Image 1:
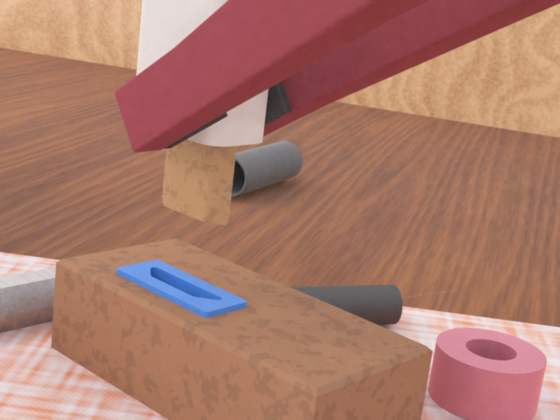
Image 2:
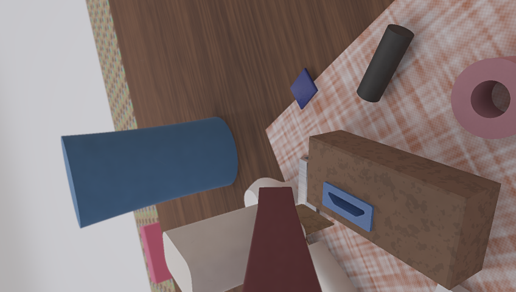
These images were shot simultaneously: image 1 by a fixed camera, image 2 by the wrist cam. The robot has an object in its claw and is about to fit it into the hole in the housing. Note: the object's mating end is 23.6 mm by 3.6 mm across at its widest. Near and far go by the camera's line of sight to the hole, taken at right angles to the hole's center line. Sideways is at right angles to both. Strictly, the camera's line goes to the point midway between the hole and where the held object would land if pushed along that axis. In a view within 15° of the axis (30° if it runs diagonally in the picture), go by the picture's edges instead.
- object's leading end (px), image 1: (188, 212)
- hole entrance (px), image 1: (180, 284)
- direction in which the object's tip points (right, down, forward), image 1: [-0.12, 0.96, 0.26]
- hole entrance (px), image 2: (345, 205)
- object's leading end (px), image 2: (318, 216)
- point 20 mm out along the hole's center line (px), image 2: (314, 216)
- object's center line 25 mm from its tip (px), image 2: (275, 231)
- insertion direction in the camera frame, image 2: [0.85, -0.18, 0.50]
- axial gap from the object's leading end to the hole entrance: 18.5 mm
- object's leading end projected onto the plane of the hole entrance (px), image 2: (346, 206)
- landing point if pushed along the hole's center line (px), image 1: (181, 285)
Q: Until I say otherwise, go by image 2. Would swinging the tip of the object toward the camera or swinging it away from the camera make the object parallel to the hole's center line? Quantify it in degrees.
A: 0 degrees
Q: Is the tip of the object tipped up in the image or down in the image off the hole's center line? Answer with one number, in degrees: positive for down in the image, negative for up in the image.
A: 0
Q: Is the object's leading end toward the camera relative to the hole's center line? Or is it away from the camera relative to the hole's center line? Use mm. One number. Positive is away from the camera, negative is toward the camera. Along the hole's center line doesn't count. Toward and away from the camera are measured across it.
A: -0.5
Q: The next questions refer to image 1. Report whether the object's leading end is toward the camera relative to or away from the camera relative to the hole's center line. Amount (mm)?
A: 0.7 mm toward
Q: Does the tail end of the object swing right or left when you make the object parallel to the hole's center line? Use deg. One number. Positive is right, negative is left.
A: 0
